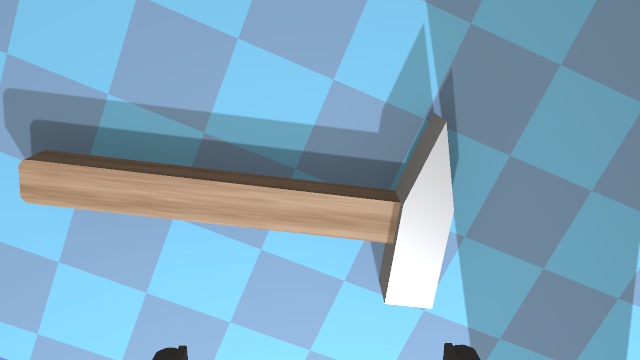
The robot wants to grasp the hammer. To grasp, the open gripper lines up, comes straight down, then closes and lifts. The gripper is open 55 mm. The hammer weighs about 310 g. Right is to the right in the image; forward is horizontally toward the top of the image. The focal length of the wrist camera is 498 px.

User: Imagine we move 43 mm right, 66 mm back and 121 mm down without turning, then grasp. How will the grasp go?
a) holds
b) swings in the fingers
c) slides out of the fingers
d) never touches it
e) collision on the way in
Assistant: d

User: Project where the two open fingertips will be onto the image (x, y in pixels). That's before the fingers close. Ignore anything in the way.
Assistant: (346, 312) and (458, 311)

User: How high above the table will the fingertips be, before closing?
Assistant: 14 mm

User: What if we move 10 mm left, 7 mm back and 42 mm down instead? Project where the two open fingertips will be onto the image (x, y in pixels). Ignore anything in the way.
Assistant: (191, 288) and (374, 286)
